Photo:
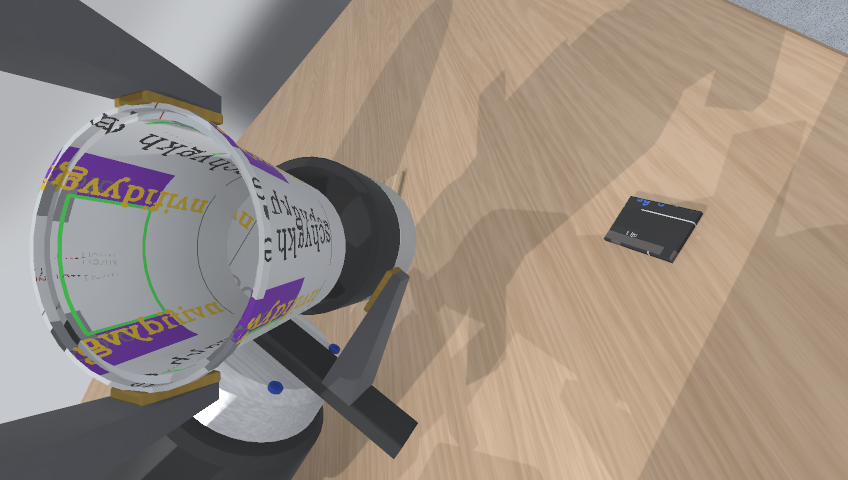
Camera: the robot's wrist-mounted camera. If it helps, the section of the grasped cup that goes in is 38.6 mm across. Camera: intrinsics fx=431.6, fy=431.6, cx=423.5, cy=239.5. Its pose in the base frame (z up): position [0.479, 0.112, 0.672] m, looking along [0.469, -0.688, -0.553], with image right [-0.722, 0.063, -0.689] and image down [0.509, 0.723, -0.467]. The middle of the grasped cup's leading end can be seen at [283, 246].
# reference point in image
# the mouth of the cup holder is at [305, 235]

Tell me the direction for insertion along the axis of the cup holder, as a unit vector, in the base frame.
[0.30, -0.64, -0.71]

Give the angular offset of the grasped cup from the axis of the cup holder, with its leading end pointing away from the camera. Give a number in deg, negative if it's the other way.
-1

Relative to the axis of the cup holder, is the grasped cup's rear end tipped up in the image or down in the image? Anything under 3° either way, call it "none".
none

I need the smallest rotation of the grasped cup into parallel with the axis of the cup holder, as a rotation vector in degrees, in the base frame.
[0, -1, 1]

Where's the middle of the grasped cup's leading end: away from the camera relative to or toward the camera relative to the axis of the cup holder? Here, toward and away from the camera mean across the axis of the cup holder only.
Away

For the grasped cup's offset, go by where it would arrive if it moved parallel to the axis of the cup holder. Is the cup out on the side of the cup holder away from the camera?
Yes

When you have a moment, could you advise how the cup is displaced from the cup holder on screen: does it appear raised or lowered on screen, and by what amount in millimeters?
Lowered, 4 mm

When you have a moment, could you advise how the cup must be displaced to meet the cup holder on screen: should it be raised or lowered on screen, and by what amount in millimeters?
Raised, 4 mm
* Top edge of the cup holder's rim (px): [308, 166]
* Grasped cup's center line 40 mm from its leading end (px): [170, 246]
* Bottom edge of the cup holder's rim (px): [302, 305]
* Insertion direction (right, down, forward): [0.23, 0.02, 0.97]
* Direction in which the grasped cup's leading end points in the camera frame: [0.25, 0.02, 0.97]
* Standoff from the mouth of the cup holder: 11 mm
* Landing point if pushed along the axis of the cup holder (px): [302, 247]
